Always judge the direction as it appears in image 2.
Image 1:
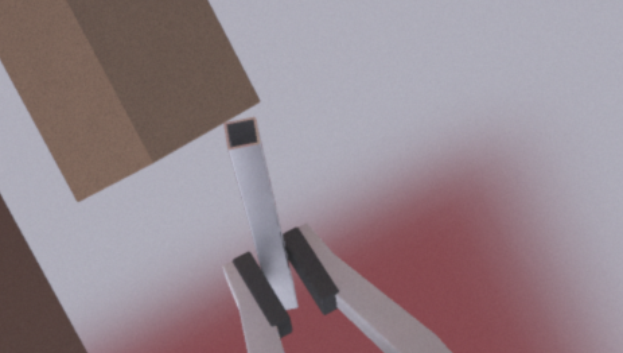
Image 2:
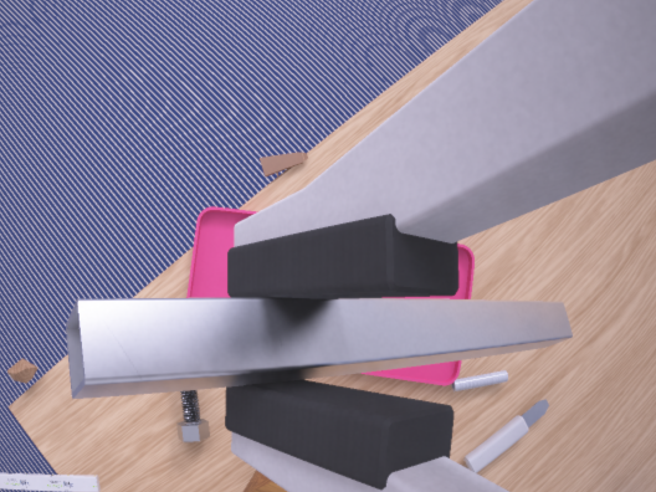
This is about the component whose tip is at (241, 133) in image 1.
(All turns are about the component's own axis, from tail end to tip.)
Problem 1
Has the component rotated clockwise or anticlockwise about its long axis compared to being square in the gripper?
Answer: anticlockwise
